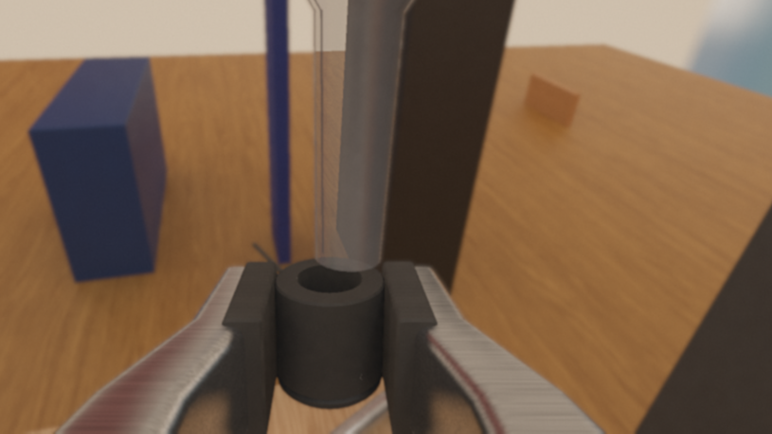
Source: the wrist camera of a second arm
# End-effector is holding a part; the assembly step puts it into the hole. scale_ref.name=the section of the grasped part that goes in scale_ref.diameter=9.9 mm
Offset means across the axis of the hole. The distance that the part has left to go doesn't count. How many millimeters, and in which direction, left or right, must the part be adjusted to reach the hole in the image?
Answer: 3 mm, left

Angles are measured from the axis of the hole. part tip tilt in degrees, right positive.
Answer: -1.9

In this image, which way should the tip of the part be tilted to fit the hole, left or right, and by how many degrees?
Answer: Right, 1.9 degrees

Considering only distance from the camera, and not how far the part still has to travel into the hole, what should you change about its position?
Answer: Move it farther from the camera

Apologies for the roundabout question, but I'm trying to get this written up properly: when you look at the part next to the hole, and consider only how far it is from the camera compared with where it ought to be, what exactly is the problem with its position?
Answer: It's too close to the camera
